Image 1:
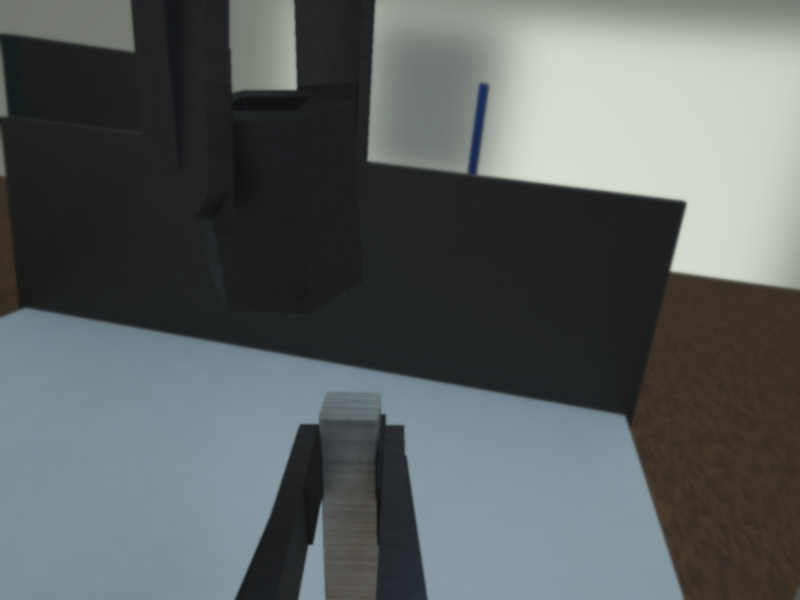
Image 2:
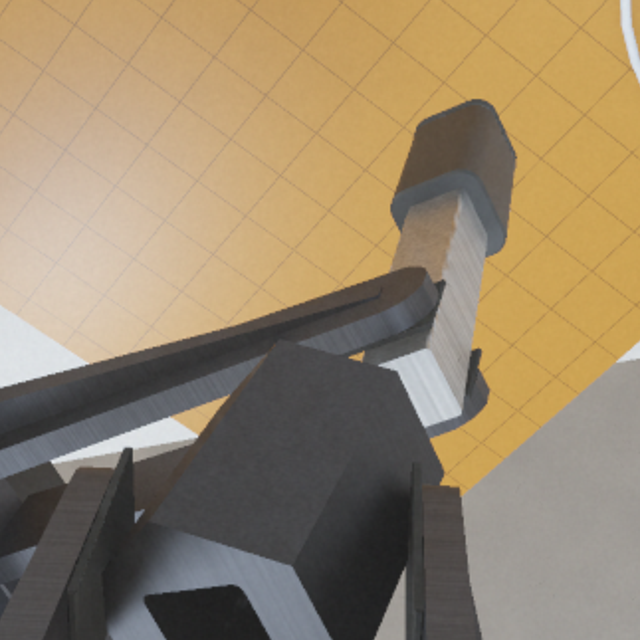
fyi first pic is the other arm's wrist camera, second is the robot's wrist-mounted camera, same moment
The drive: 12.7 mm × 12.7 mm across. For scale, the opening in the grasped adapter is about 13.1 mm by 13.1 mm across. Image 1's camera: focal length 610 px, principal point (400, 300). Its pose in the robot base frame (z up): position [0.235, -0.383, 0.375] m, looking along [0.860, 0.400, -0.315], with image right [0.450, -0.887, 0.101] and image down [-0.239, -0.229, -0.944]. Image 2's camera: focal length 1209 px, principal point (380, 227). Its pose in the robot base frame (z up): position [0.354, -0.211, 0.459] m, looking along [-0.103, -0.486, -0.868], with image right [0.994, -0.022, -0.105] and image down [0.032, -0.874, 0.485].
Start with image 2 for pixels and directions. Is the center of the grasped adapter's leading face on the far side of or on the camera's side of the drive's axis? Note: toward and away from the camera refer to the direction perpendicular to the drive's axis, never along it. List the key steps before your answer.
Image 2: leading end at (330, 437), drive at (409, 393)
Image 1: leading end at (286, 281), drive at (350, 405)
Let g be the gap along the axis, d the offset away from image 2's camera, and s the offset to the right in image 2
s ≈ -9.1 mm
In image 2 it looks 7.8 mm out along the axis: 0.54 g + 0.84 d + 0.04 s = 7.8
In image 1 it looks 25.4 mm out along the axis: 0.88 g - 0.33 d + 0.33 s = 25.4
Solving: g = 28.9 mm, d = -8.9 mm
=> Camera's side
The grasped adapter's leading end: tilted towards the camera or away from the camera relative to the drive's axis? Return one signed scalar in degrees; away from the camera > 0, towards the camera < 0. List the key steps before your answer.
Leading end at (330, 437)
30 mm back along its center line: (236, 601)
If it were straight, that would be at (280, 595)
The difference has a component of 21.5 px away from the camera
At about 7.03 px/mm, that's 21.5 / 7.03 = 3.1 mm
Its tail end leans asin(3.1 / 30) = 6° that way, so its leading end points towards the camera
=> -6
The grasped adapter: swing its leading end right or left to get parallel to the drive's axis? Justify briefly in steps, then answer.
Leading end at (330, 437)
30 mm back along its center line: (236, 601)
If it were straight, that would be at (280, 595)
The difference has a component of 41.7 px left
At about 9.21 px/mm, that's 41.7 / 9.21 = 4.5 mm
Its tail end leans asin(4.5 / 30) = 9° that way, so its leading end points right
=> Left
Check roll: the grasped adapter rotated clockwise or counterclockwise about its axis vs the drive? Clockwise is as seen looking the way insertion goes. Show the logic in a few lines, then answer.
Across its leading end, its midline runs from (283, 344) to (375, 525)
Matched to the drive, that would run from (279, 345) to (379, 525)
So it's rolled about 2° clockwise
=> Clockwise
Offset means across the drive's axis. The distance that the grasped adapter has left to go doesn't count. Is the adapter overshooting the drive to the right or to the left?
left
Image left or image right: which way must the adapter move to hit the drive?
Image right
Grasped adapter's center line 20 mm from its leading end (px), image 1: (276, 187)
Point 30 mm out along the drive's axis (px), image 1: (348, 274)
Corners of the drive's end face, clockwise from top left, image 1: (326, 391), (381, 392), (377, 420), (317, 419)
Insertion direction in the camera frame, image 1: [-0.01, 0.95, 0.31]
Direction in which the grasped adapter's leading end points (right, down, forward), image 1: [0.01, 0.88, 0.48]
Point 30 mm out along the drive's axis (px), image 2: (381, 514)
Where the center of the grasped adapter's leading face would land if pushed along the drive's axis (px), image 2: (364, 330)
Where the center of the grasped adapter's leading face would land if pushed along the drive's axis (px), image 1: (292, 407)
